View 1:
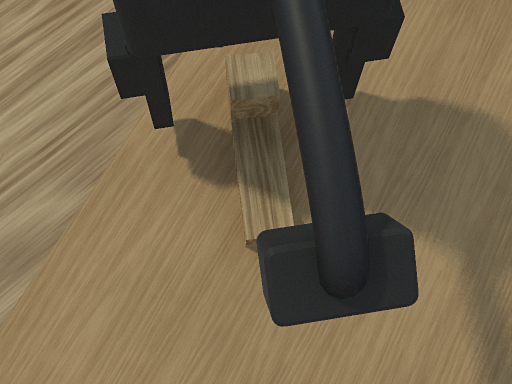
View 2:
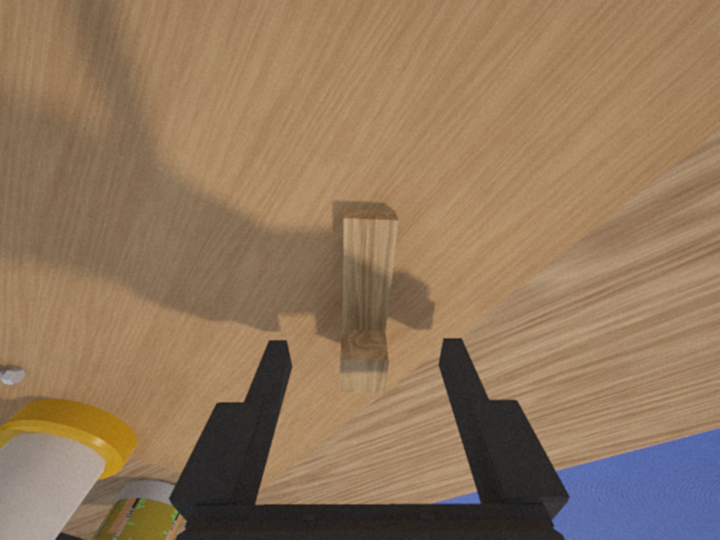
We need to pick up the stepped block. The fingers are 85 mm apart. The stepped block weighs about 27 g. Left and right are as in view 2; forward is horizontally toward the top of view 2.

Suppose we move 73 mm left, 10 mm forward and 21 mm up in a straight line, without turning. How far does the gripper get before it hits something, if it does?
About 33 mm
